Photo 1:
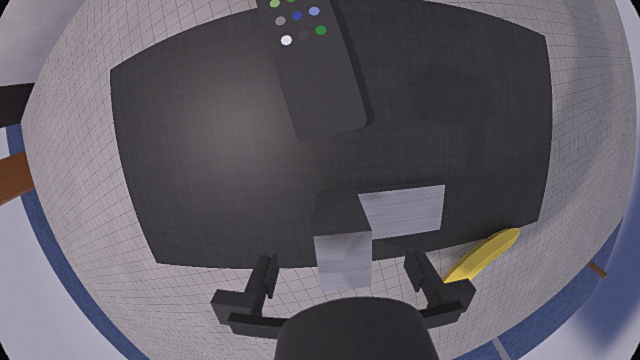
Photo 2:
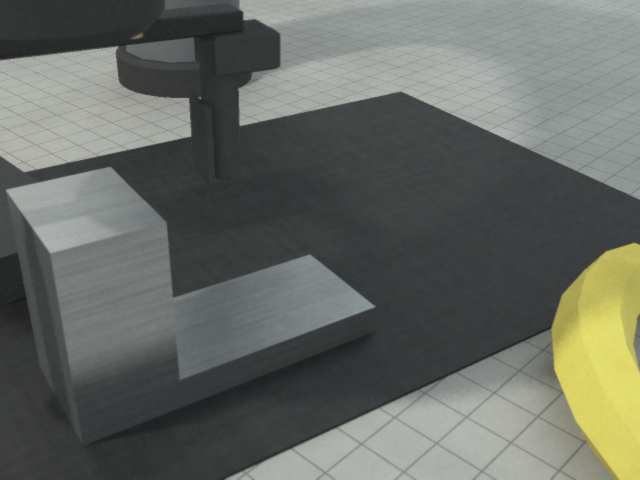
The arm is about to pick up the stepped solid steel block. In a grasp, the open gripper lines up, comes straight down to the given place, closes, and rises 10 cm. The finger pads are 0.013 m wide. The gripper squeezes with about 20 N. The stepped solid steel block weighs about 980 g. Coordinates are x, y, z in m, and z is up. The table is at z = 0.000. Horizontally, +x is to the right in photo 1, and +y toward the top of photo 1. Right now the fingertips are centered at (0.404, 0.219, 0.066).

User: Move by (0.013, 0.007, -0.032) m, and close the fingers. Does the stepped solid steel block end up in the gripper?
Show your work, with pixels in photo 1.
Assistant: Open fingertips: (303, 226) and (409, 222)
Their height above the table: 0.035 m
Way in: clear.
The fingers overlap it by 0.031 m from their tips.
Width at the pads: 0.031 m
Once gripped, the pads press on it head-on.
Weight: about 980 g
Center of mass: (360, 227), 0.018 m horizontally from the middle of where it's gripped
The pads can hold that.
Answer: Yes.

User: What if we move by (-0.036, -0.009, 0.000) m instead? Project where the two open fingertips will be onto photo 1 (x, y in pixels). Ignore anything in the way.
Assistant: (225, 269) and (344, 272)

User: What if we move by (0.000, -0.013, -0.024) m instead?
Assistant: (285, 255) and (391, 252)

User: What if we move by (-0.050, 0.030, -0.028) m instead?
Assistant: (213, 196) and (322, 195)

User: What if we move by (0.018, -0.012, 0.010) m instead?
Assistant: (308, 288) and (431, 278)

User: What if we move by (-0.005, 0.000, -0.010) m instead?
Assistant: (273, 252) and (393, 249)

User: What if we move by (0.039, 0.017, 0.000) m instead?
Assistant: (347, 238) and (464, 228)
